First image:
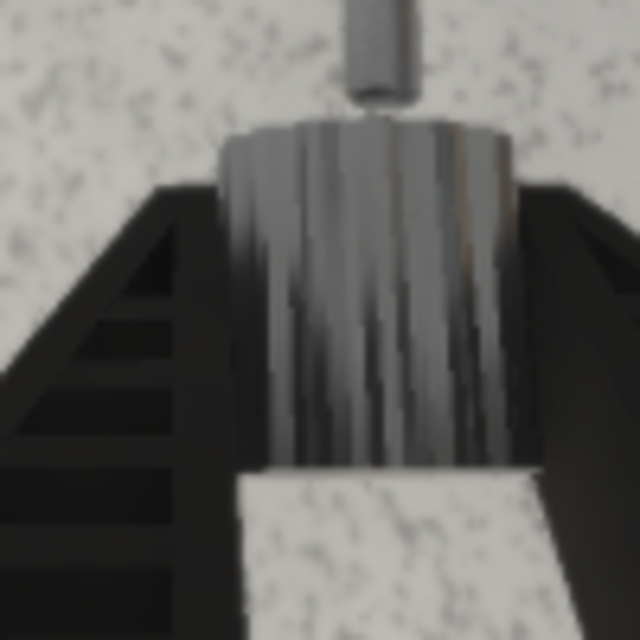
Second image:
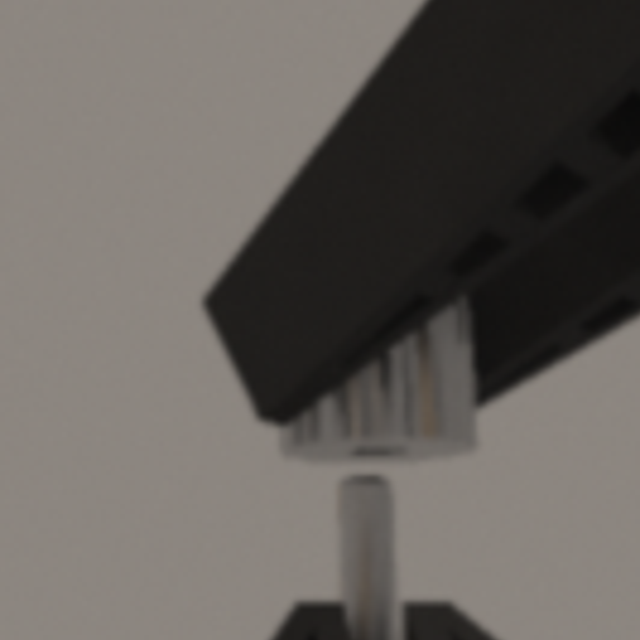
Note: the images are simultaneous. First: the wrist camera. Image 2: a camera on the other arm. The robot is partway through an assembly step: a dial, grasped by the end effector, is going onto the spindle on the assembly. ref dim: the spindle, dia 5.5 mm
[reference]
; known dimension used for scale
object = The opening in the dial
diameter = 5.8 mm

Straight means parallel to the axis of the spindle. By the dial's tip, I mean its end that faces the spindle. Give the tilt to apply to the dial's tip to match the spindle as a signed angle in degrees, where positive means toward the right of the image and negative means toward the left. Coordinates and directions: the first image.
+2°
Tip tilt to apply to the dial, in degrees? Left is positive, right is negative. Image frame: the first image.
-2°
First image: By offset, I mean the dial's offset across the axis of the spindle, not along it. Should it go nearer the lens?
No
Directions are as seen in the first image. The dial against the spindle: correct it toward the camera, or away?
away
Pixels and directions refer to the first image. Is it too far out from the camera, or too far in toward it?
Too far in toward the camera, 1.0 mm.
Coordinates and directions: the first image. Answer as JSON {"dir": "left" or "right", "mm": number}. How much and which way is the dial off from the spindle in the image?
{"dir": "left", "mm": 1.2}
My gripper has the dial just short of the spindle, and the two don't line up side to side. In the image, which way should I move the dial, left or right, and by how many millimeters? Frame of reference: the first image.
Right, 1.2 mm
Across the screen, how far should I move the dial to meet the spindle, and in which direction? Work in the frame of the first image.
1.2 mm to the right
